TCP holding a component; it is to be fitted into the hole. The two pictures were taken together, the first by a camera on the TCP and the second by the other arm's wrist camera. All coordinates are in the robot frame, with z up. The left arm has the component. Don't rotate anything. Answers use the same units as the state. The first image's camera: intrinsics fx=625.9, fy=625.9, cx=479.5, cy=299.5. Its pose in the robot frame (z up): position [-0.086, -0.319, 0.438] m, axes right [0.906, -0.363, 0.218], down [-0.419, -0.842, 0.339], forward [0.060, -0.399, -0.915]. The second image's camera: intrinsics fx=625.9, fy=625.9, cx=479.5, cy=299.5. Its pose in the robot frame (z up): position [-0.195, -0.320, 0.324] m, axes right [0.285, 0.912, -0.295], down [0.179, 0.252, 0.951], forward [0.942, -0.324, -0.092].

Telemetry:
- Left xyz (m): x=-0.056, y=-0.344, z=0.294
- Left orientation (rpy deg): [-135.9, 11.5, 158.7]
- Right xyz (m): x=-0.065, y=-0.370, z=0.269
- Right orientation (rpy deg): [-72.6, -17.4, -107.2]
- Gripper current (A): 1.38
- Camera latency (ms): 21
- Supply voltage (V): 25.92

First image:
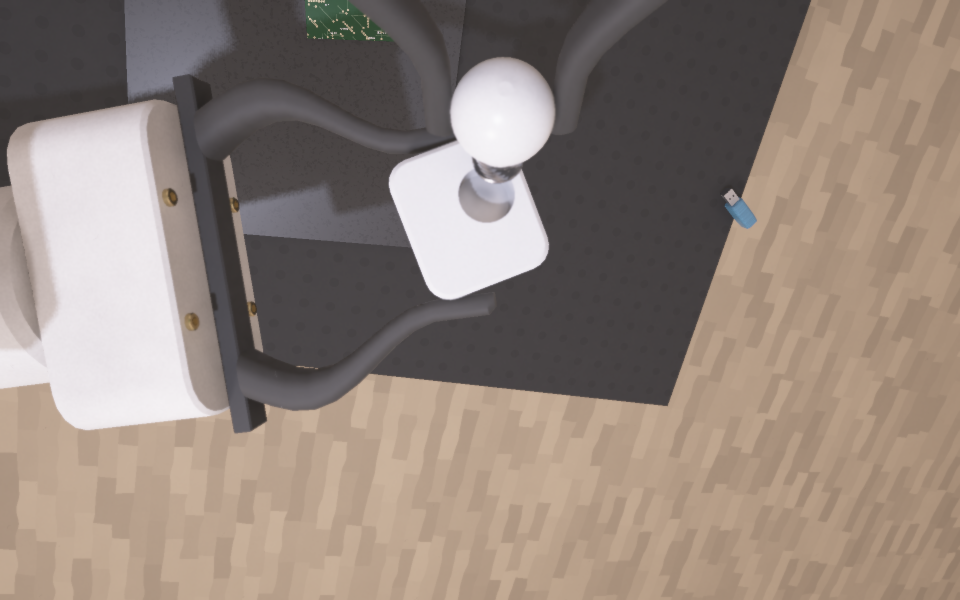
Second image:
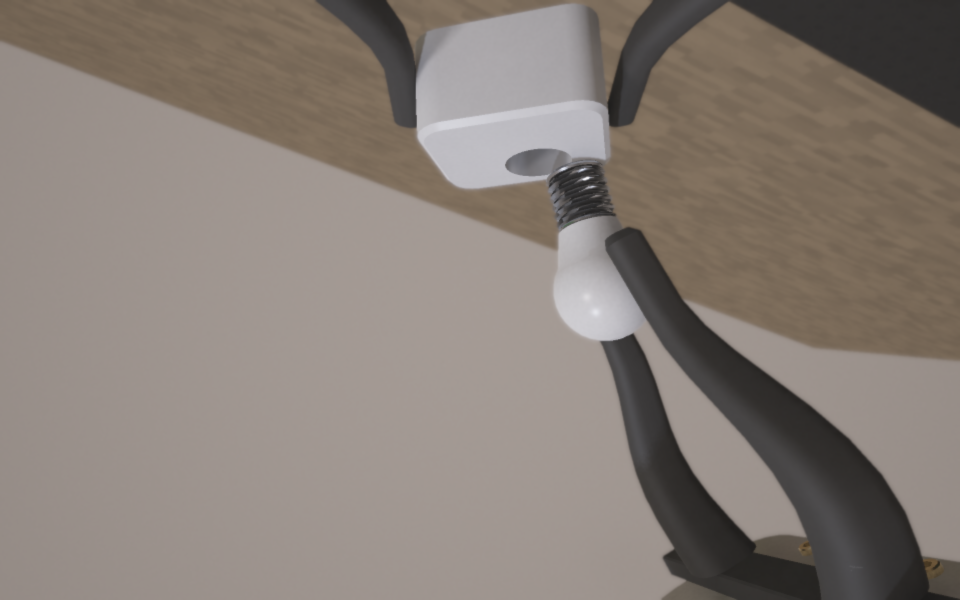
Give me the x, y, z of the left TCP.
x=-0.056, y=-0.344, z=0.294
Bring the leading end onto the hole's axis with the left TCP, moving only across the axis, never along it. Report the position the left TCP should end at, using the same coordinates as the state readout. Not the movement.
x=-0.062, y=-0.351, z=0.297
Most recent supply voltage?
25.92 V
